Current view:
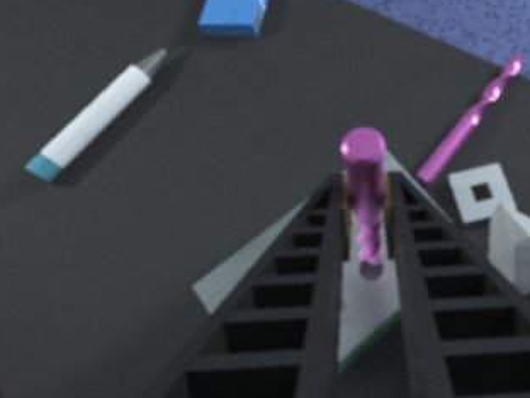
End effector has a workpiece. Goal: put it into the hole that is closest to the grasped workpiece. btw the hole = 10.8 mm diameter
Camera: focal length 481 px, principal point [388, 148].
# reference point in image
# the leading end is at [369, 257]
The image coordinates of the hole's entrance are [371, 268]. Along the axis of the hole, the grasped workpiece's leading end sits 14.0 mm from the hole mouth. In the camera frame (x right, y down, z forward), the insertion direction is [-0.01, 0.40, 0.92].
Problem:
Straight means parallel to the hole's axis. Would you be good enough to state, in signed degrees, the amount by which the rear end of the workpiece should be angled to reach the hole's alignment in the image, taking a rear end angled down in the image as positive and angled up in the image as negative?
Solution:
+2.8°
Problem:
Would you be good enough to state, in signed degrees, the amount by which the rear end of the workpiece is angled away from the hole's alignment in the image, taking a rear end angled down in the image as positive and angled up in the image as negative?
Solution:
-2.8°
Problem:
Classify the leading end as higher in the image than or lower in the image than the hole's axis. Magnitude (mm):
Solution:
Higher, 2.0 mm
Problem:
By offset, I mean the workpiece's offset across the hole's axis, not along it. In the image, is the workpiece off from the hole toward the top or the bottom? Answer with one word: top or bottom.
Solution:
top
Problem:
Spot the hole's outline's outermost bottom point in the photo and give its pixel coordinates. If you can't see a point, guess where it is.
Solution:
[371, 280]
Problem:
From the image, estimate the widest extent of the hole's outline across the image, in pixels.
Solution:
25 px
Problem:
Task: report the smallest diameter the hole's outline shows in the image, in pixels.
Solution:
24 px
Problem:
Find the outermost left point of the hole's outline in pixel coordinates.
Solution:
[359, 268]
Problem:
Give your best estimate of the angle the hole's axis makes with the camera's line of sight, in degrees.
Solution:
9.7 degrees
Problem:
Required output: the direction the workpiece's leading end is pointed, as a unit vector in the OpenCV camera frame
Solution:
[-0.02, 0.44, 0.90]
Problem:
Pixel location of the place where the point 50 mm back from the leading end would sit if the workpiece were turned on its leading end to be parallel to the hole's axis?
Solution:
[366, 227]
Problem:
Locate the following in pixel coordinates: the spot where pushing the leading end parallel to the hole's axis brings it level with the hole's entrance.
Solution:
[370, 263]
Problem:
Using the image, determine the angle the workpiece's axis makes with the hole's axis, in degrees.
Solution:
2.8 degrees
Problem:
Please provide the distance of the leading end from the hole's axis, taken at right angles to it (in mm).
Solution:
2.0 mm
